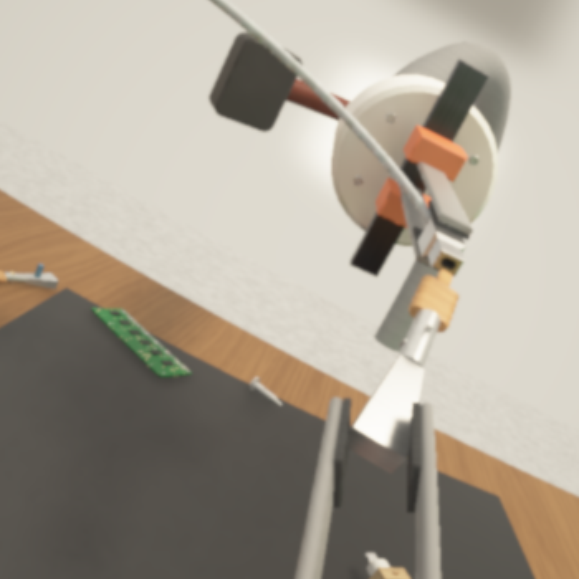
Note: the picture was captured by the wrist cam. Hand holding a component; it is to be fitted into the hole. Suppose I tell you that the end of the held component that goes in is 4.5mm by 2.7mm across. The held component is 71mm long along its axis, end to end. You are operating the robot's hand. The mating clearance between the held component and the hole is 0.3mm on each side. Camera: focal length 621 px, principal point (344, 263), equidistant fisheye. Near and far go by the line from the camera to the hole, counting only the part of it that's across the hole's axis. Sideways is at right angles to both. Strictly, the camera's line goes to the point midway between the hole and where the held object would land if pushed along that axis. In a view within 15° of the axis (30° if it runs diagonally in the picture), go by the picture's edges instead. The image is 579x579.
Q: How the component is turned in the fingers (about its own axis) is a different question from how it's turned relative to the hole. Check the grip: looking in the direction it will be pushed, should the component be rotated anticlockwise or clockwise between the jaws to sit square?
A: It should be rotated anticlockwise between the jaws.
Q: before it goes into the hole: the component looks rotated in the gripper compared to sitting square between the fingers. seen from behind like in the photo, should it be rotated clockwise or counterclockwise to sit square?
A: counterclockwise
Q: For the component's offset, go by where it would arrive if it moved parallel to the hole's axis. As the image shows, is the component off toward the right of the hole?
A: No
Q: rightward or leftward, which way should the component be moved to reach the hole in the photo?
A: rightward
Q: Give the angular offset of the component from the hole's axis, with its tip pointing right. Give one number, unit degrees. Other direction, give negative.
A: +22
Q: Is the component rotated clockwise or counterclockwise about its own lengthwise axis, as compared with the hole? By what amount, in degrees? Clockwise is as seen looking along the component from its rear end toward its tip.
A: Hard to tell from this view: probably between 7° clockwise and 23° counterclockwise. I'd look again from closer, or from another side.
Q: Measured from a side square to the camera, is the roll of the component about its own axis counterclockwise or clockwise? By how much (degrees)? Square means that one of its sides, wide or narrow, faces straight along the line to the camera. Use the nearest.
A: Unclear from this view: probably between 20° clockwise and 10° counterclockwise. I'd look again from closer, or from another side.
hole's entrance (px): (448, 263)
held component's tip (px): (445, 275)
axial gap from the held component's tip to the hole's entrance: 8.9 mm
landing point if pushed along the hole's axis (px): (441, 262)
